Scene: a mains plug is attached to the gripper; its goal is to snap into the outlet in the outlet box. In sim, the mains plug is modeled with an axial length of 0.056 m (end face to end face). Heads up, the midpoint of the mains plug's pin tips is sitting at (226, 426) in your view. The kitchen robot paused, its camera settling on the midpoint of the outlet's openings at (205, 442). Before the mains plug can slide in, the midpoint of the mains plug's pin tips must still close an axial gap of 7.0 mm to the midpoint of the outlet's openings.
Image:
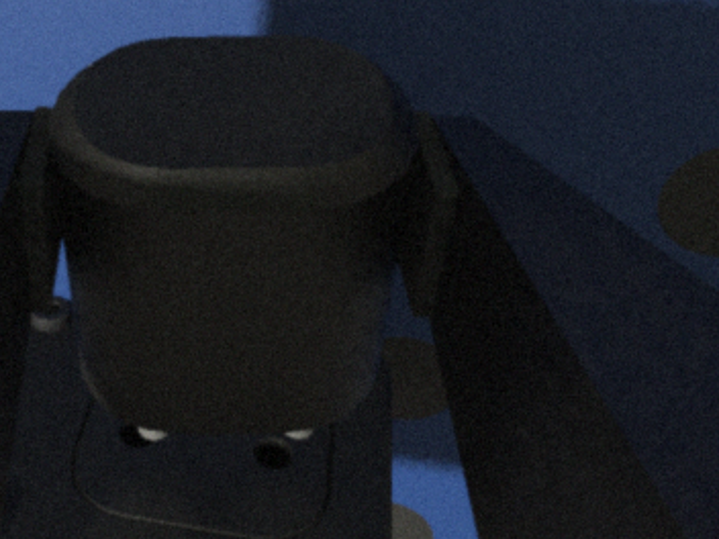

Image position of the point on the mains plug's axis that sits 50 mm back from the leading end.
(231, 141)
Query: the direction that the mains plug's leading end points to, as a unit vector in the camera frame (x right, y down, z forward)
[0.02, 0.76, 0.65]
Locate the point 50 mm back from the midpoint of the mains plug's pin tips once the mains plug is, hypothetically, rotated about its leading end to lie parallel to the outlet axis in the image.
(245, 102)
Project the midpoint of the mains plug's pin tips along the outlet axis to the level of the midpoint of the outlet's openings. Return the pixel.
(224, 462)
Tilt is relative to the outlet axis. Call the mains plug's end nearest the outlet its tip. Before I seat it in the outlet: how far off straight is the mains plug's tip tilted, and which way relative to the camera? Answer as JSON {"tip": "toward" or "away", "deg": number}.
{"tip": "away", "deg": 7.9}
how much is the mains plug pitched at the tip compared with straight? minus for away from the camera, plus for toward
-7.9°
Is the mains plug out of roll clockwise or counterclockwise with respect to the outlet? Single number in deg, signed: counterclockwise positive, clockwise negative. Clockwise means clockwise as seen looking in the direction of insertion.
10.2
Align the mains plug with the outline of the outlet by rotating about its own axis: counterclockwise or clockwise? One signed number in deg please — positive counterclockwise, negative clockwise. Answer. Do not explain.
-10.2
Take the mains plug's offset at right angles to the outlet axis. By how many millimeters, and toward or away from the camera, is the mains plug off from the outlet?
3.1 mm toward the camera.
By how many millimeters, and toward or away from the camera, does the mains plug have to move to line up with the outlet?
3.1 mm away from the camera.
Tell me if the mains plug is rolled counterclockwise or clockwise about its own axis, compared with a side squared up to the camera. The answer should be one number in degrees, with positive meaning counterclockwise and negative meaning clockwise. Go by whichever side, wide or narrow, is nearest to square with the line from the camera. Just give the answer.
2.9
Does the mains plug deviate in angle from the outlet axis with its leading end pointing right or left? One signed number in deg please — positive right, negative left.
1.5
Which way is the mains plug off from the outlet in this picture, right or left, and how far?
Right, 2.7 mm
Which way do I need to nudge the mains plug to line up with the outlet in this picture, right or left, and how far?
Left, 2.7 mm
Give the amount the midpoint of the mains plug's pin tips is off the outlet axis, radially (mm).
4.1 mm
